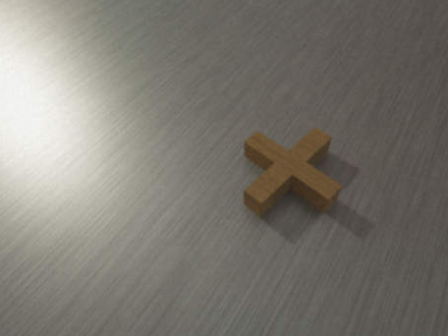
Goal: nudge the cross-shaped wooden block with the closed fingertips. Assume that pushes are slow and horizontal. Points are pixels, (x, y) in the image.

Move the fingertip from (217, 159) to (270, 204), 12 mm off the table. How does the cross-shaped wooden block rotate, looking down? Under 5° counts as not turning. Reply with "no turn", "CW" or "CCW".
CCW
